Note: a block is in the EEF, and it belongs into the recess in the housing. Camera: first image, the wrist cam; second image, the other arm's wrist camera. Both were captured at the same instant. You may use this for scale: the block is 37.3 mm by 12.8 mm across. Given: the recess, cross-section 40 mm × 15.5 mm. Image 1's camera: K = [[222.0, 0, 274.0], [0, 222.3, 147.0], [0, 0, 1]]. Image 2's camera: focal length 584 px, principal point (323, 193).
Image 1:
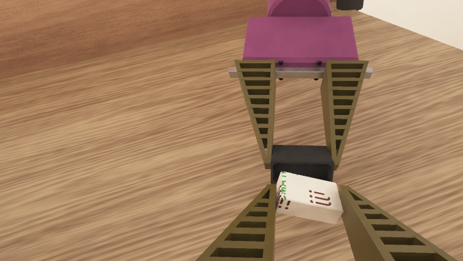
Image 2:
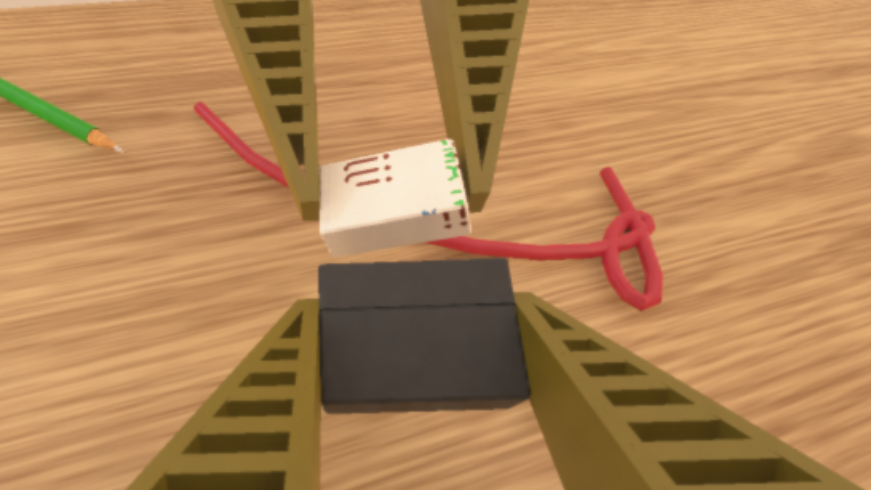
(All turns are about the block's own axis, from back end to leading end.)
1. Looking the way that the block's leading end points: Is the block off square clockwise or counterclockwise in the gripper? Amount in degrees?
14.0° clockwise
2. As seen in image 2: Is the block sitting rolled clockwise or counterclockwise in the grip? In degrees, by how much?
14.0° counterclockwise
